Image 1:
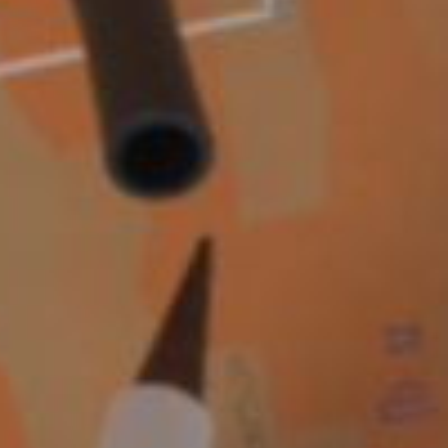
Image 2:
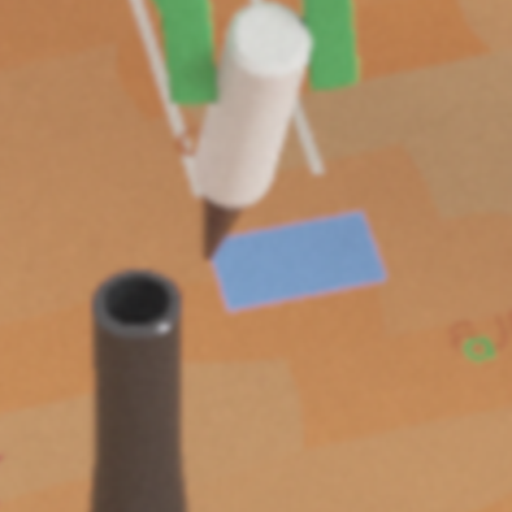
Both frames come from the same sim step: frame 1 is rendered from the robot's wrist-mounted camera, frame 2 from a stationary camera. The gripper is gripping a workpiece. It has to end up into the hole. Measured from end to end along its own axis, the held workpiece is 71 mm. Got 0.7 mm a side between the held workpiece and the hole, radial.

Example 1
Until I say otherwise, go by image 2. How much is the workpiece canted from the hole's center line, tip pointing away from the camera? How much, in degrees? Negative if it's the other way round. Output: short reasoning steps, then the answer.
Tip at (208, 255)
50 mm back along its center line: (250, 106)
If it were straight, that would be at (210, 14)
The difference has a component of 78.5 px nearer to the camera
At about 5.04 px/mm, that's 78.5 / 5.04 = 15.6 mm
Its tail end leans asin(15.6 / 50) = 18° that way, so its tip points further from the camera
Answer: 18
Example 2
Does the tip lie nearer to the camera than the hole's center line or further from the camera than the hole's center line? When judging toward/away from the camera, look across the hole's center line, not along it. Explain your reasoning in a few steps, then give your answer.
Image 2: tip at (208, 255), hole at (137, 300)
Image 1: tip at (206, 240), hole at (160, 157)
Let g be the gap along the axis, d the offset away from image 2's camera, and s the offset to the right in image 2
s ≈ 10.5 mm
In image 2 it looks 6.3 mm out along the axis: 0.67 g + 0.74 d - 0.01 s = 6.3
In image 1 it looks 3.1 mm across the axis (right is positive): 0.97 d - 0.26 s = 3.1
Solving: g = 2.9 mm, d = 6.0 mm
Answer: further
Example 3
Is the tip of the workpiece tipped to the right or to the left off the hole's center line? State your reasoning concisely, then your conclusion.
Tip at (208, 255)
50 mm back along its center line: (250, 106)
If it were straight, that would be at (210, 14)
The difference has a component of 38.6 px to the right
At about 7.16 px/mm, that's 38.6 / 7.16 = 5.4 mm
Its tail end leans asin(5.4 / 50) = 6° that way, so its tip points to the left
Answer: left
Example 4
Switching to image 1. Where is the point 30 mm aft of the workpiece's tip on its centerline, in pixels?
(160, 425)
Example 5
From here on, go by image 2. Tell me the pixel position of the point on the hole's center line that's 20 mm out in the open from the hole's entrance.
(136, 207)
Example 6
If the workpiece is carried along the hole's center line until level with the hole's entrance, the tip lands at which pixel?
(208, 268)
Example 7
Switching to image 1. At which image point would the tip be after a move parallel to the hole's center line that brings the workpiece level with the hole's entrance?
(203, 226)
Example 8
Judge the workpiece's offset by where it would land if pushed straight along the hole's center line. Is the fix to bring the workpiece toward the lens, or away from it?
Toward the lens, 11.8 mm.
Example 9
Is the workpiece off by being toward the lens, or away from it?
Away from the lens, 11.8 mm.
